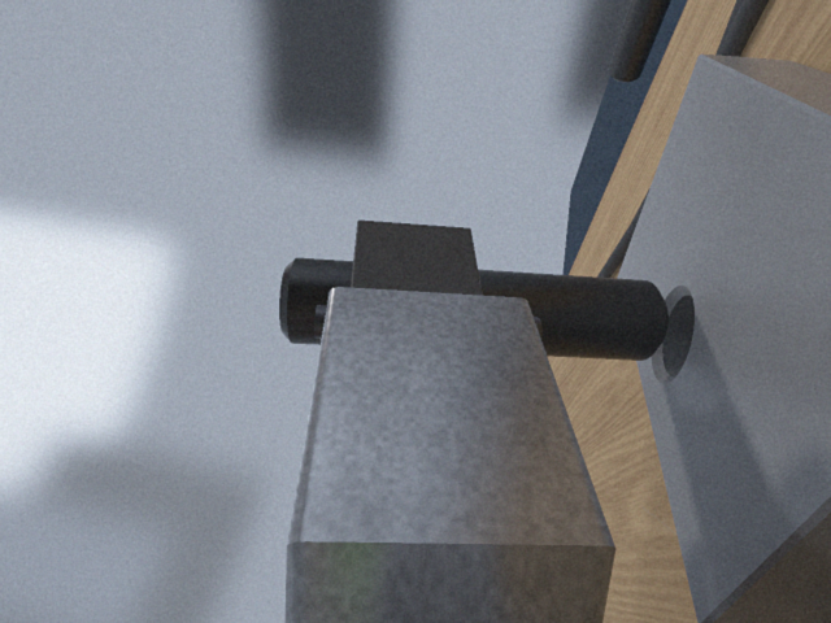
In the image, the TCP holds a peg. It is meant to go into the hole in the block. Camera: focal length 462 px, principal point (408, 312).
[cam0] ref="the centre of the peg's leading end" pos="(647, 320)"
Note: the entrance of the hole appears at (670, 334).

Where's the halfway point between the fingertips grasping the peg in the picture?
(406, 284)
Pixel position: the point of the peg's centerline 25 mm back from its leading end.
(546, 315)
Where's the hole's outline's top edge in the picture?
(679, 293)
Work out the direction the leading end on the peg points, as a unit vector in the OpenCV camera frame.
[0.99, 0.06, 0.08]
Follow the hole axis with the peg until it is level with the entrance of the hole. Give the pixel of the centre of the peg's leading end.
(670, 324)
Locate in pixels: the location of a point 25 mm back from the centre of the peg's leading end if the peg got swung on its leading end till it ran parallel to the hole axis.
(540, 303)
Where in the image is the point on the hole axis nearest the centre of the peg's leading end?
(647, 330)
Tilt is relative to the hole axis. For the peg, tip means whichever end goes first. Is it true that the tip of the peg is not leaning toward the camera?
Yes
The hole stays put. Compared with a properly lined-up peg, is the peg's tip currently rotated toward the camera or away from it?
The tip is rotated 15° away from the camera.
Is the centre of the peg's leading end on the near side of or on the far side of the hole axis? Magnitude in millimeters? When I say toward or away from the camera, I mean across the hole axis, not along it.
1.1 mm to the far side
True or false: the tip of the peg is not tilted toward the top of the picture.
False
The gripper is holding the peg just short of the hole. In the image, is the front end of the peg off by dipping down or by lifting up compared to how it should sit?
up
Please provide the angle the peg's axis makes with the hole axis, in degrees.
16
